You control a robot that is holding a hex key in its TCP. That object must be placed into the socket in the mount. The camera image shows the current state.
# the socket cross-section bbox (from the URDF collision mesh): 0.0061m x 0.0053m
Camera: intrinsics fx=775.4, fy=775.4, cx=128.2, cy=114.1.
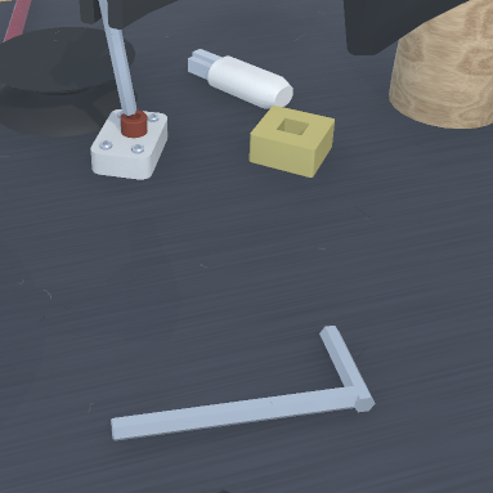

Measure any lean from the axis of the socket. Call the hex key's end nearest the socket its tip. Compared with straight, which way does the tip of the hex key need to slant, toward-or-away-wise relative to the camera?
Toward the camera
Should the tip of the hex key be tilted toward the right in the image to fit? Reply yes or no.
no
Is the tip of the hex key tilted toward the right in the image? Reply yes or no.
yes
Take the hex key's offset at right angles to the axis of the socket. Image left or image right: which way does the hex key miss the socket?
Image left
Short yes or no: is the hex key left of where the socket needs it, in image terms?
Yes
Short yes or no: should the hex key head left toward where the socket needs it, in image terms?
No
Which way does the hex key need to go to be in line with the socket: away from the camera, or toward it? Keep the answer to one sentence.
It needs to go away from the camera.
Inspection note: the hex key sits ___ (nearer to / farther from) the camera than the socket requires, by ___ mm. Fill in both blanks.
Nearer to, 1.9 mm
